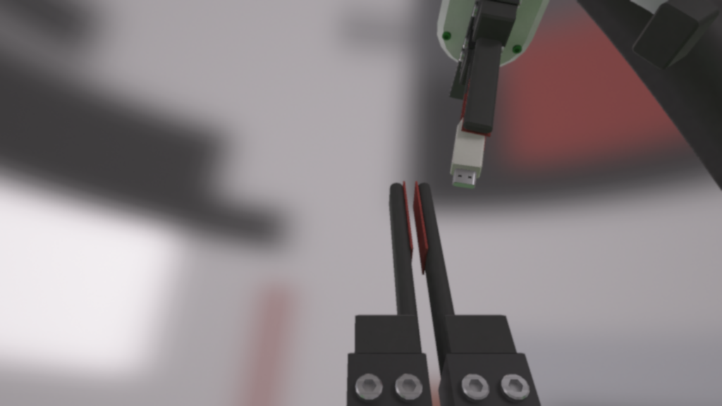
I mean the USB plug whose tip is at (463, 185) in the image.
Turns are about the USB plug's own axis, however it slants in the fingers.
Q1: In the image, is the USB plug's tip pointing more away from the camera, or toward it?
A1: Toward
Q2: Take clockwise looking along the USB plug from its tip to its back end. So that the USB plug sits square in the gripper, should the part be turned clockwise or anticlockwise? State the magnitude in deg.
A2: 7 degrees clockwise
